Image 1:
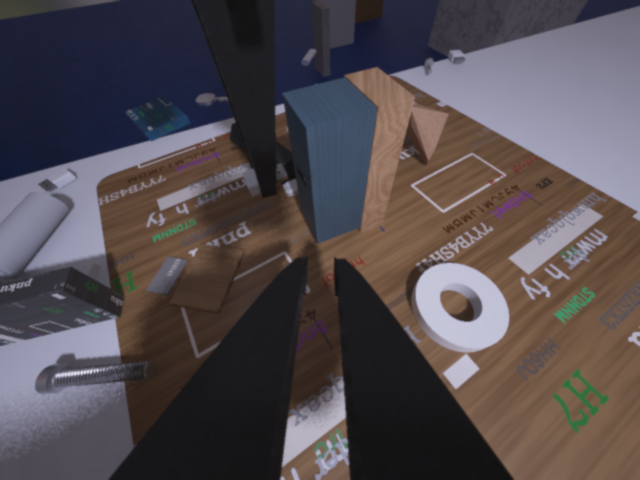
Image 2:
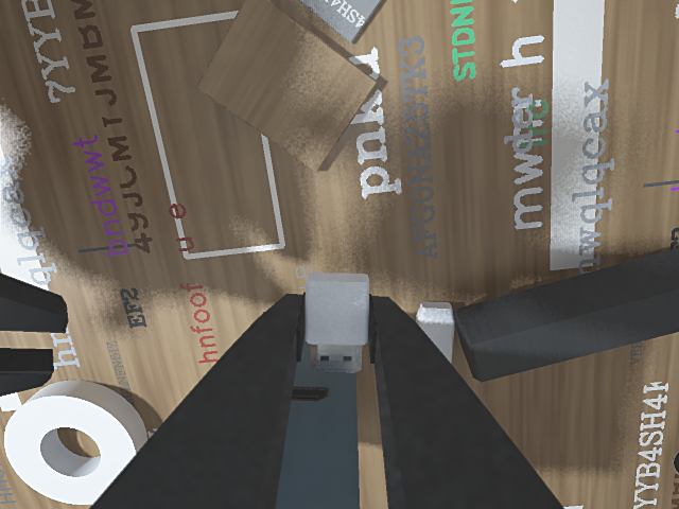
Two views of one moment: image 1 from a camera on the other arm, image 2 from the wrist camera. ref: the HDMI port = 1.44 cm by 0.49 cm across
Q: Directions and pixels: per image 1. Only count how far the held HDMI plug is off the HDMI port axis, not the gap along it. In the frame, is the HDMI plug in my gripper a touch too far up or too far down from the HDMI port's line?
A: up

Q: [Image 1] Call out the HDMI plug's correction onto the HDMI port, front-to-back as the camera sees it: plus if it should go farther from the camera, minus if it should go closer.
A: -7.5 mm

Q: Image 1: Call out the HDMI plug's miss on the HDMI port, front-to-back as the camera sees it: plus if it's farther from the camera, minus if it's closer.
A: +7.5 mm

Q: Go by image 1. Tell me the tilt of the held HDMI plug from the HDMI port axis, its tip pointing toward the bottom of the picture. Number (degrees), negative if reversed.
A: -4

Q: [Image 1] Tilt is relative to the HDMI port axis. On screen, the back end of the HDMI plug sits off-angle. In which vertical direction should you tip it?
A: Up

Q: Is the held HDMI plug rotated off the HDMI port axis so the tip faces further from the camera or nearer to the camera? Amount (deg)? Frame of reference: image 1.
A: nearer, 3°

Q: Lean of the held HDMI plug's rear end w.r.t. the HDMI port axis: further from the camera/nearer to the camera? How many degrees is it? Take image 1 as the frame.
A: further, 3°
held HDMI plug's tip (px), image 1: (284, 169)
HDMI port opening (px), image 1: (301, 175)
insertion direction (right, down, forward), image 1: [0.92, -0.34, 0.19]
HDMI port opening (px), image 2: (299, 393)
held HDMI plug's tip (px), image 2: (335, 369)
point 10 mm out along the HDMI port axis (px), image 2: (299, 361)
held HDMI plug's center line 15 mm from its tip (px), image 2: (336, 317)
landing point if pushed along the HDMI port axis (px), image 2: (335, 394)
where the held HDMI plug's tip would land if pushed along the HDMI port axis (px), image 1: (296, 166)

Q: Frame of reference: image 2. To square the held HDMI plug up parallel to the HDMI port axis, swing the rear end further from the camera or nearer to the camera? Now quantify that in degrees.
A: nearer, 5°

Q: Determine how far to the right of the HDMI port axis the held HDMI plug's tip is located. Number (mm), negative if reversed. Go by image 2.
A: 10.1

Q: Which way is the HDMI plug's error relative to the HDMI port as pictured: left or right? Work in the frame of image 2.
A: Right
